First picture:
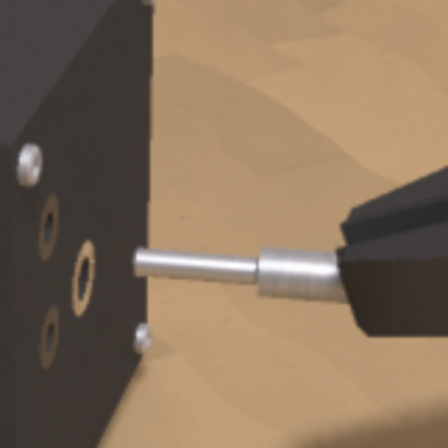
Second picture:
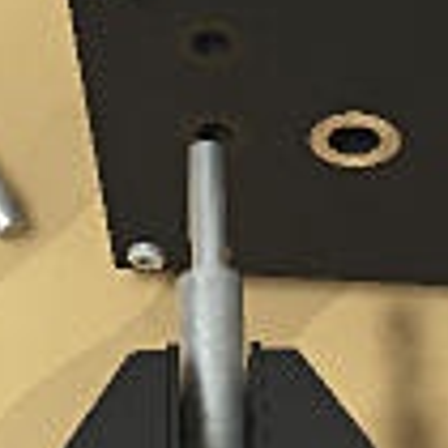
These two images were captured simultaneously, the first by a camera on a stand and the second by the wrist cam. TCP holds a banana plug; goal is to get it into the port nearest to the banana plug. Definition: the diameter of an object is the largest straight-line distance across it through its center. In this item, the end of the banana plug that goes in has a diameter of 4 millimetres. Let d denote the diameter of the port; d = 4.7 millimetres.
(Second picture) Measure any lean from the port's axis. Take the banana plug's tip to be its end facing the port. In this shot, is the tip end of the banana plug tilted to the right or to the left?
It's tilted to the left.
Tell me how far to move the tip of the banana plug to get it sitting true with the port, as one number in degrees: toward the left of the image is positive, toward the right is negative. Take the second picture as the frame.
-5.6°
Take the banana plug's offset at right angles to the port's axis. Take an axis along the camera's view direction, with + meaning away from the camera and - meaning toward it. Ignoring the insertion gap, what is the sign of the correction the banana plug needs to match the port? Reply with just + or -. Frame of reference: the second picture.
-
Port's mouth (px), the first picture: (48, 227)
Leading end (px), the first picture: (133, 261)
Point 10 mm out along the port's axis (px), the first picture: (116, 236)
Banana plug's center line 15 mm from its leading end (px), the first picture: (238, 269)
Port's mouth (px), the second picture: (211, 44)
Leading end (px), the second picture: (206, 147)
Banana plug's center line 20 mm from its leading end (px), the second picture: (210, 298)
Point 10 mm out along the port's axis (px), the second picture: (205, 110)
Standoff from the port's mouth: 12.5 mm
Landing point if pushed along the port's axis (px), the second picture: (213, 63)
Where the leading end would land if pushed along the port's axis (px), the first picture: (49, 250)
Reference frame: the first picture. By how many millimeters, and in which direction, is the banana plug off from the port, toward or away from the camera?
2.0 mm away from the camera
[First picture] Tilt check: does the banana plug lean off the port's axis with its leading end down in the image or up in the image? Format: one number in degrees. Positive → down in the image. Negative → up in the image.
2.9
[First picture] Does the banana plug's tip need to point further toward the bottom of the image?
No
